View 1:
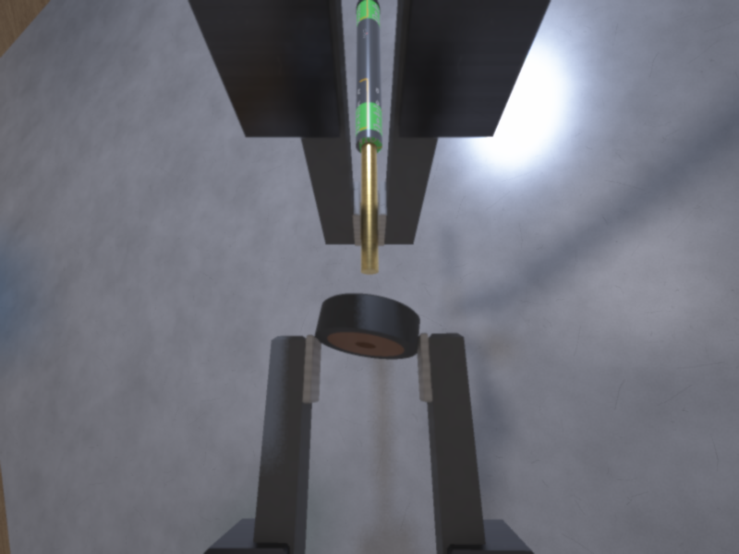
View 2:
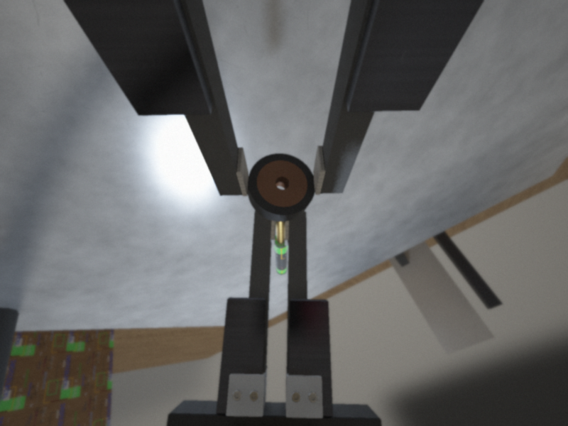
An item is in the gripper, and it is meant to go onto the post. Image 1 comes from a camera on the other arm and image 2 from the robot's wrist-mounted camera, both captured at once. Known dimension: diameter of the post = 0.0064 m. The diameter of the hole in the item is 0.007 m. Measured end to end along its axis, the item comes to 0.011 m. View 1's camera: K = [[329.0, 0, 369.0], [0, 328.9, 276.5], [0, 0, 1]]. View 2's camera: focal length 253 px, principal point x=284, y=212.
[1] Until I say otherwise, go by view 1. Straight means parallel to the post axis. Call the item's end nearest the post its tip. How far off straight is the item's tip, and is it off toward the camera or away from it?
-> 9°, away from the camera
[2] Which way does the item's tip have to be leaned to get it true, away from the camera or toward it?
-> Toward
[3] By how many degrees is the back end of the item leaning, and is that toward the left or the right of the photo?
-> 9°, toward the left.
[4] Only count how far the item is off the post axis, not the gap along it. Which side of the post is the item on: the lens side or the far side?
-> the lens side
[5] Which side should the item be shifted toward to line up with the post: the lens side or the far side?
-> the far side
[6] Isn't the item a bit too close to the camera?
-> Yes
